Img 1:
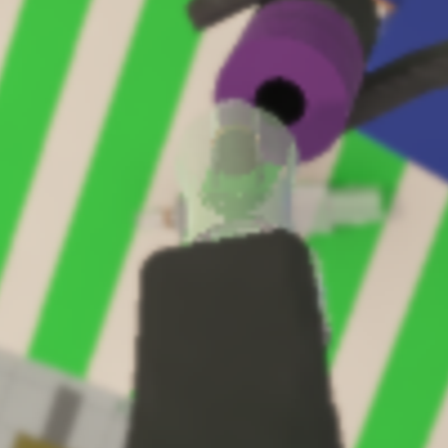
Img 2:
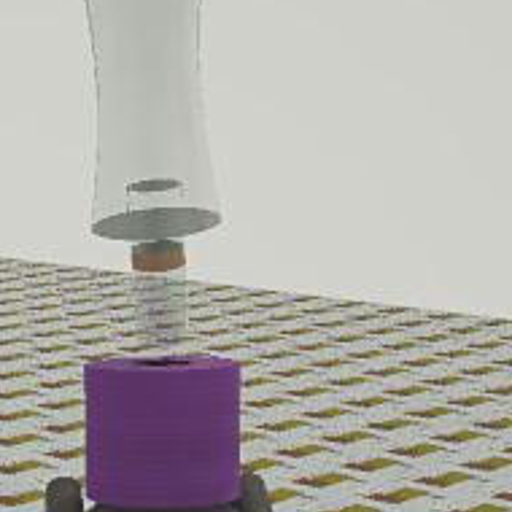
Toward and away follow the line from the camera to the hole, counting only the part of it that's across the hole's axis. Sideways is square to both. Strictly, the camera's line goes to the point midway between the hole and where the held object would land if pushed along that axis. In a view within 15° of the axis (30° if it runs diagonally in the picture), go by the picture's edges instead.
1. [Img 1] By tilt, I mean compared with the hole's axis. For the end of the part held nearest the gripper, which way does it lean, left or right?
right

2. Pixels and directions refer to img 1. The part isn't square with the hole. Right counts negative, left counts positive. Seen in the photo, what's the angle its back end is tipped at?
-11°

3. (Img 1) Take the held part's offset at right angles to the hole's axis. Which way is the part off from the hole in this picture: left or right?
left

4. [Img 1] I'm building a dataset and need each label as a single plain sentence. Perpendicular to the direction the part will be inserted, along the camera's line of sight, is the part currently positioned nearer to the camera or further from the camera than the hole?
It is positioned further from the camera.

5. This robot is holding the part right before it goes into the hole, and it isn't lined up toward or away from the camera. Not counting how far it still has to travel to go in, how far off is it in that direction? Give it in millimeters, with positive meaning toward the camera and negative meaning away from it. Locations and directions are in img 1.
-3.0 mm

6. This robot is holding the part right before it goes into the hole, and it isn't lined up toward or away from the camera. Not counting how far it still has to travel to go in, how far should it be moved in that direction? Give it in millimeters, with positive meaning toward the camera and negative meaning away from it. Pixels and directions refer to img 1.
+3.0 mm

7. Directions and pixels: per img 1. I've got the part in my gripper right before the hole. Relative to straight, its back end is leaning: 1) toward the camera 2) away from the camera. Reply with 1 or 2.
1
